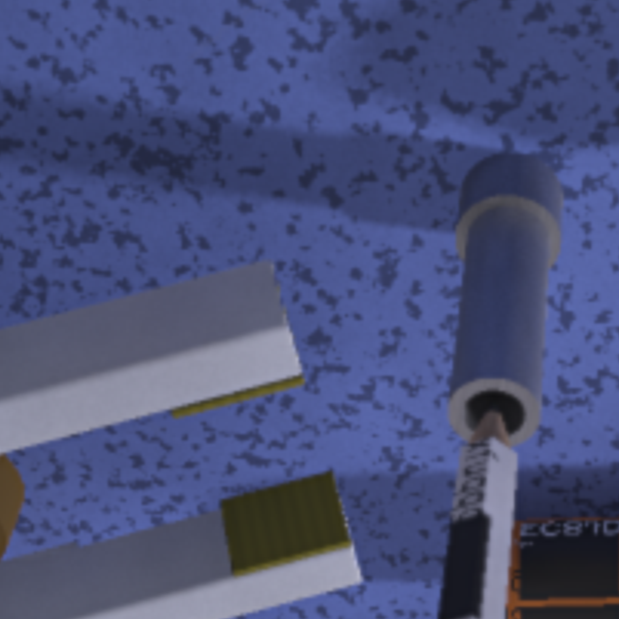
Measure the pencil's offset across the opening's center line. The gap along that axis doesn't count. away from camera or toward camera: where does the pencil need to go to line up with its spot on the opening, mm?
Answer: away from camera, 8.0 mm
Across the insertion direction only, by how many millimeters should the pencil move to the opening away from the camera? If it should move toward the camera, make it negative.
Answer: +8.0 mm
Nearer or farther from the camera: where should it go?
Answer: farther
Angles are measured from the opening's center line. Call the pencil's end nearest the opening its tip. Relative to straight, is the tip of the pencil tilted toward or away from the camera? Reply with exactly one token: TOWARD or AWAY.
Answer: AWAY
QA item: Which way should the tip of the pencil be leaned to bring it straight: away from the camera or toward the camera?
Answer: The tip should be leaned 11.9° toward the camera.
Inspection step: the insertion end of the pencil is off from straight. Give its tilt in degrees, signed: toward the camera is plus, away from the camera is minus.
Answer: -11.9°
